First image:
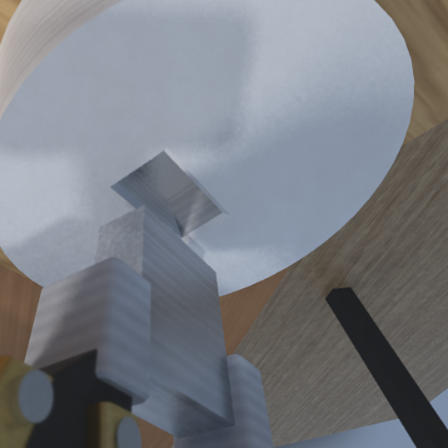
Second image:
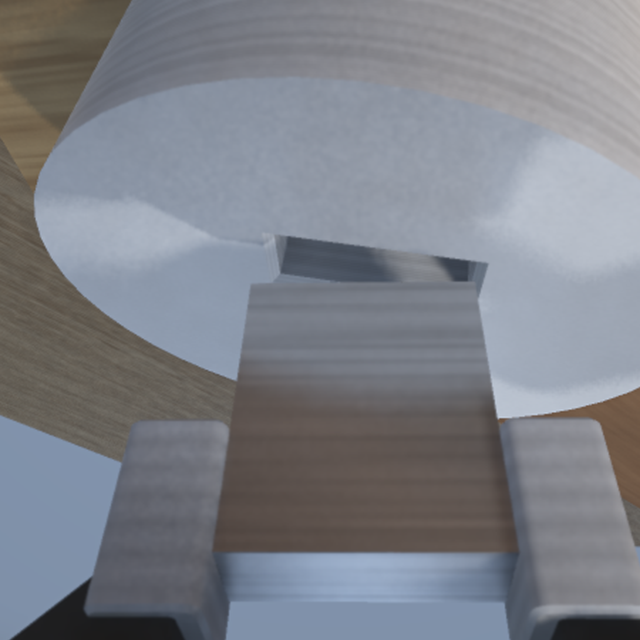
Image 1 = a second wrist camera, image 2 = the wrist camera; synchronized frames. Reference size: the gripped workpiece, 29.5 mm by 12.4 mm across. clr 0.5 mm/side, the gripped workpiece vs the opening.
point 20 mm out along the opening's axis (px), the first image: (201, 271)
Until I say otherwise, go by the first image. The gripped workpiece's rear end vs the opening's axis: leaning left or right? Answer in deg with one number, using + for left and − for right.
+14
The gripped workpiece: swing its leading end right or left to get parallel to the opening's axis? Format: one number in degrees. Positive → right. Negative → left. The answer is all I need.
-14
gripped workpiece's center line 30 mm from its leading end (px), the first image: (161, 391)
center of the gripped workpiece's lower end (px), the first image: (160, 250)
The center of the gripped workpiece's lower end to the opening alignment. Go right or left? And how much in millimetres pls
right, 7 mm
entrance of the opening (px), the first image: (175, 202)
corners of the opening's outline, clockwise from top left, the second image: (271, 238), (477, 266), (466, 307), (278, 281)
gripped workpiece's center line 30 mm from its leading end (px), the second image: (365, 552)
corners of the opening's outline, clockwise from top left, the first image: (118, 186), (165, 154), (224, 216), (183, 241)
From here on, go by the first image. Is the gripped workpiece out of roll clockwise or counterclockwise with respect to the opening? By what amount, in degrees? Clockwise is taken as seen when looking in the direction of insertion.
counterclockwise, 2 degrees
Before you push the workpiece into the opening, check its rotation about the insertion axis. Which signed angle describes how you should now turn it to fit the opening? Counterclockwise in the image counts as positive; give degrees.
-2°
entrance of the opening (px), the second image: (371, 274)
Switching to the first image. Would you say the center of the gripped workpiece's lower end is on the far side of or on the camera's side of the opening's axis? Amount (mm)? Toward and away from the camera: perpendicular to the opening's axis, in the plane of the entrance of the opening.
far side, 3 mm
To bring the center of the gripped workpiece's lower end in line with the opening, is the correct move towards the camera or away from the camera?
towards
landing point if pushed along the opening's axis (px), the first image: (150, 218)
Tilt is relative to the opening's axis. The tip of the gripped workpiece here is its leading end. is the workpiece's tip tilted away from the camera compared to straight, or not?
yes
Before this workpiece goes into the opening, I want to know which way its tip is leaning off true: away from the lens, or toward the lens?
Away from the lens
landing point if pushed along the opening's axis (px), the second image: (372, 248)
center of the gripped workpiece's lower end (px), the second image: (363, 311)
